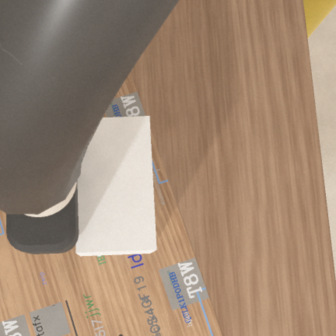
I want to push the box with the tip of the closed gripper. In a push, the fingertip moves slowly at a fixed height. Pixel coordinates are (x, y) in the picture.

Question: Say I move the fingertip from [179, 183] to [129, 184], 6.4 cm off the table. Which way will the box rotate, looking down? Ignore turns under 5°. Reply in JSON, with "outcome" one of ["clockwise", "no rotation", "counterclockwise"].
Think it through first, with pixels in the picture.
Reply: In the picture, it goes mostly left.
The center of mass is at [113, 189].
The push's line passes through the center of mass.
Pushing left, through the center of mass, slides it with almost no turn.
Answer: {"outcome": "no rotation"}
